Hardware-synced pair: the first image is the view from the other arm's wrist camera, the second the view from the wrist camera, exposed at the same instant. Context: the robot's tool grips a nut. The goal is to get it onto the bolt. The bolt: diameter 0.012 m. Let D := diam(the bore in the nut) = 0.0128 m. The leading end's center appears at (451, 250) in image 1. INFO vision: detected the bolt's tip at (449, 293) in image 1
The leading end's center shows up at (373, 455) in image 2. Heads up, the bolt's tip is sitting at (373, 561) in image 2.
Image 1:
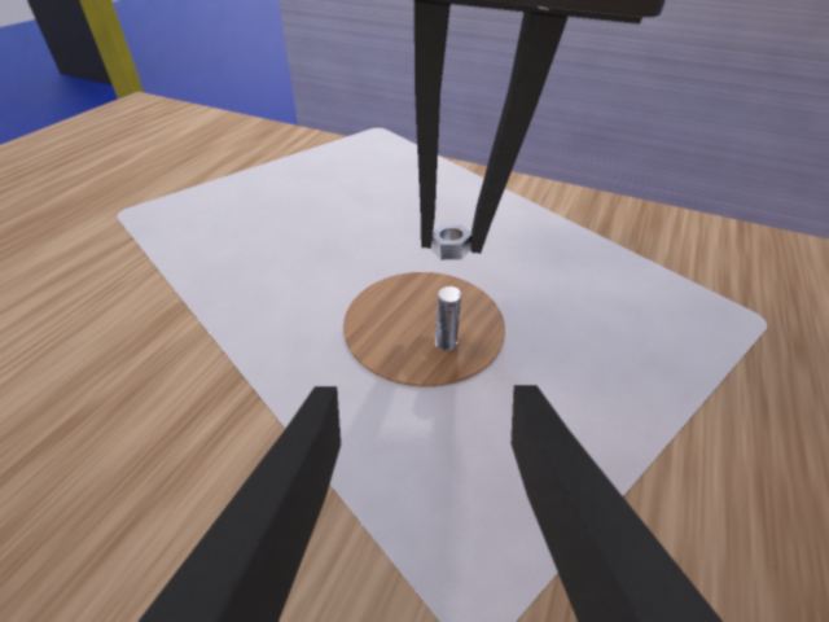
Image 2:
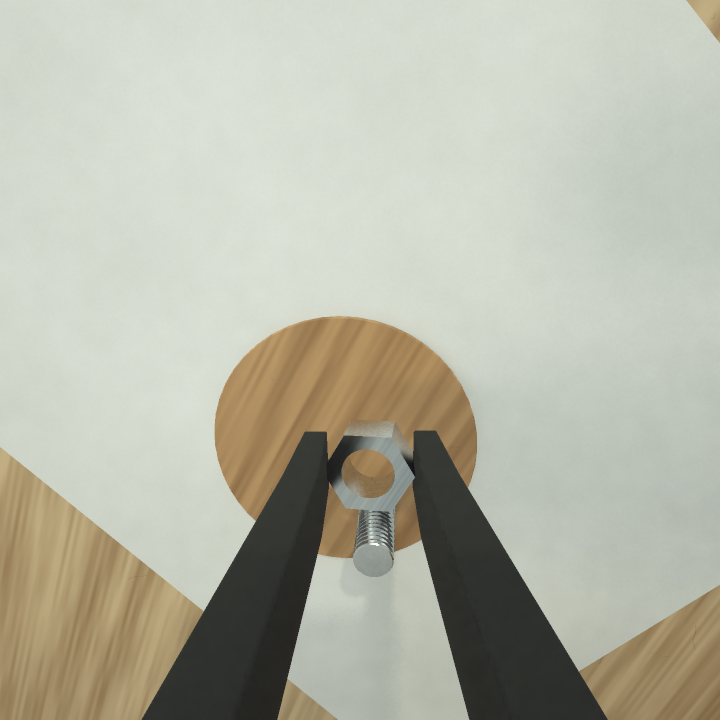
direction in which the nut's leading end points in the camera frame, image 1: [0.06, 0.76, 0.65]
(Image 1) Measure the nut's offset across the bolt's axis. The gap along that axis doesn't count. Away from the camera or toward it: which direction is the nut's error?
Away from the camera.
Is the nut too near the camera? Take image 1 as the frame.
No
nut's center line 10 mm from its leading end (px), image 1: (451, 234)
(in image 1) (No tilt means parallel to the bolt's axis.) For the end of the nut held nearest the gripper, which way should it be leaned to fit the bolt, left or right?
right
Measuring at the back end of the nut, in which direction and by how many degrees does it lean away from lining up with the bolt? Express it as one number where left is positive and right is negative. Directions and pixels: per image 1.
+4°
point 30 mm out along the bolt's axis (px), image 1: (453, 243)
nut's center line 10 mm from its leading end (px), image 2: (368, 473)
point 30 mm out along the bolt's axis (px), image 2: (365, 655)
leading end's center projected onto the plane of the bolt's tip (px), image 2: (373, 451)
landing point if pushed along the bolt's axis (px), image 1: (451, 253)
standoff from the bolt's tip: 2 mm
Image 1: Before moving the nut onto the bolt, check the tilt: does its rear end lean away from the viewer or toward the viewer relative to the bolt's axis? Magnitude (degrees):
away, 1°
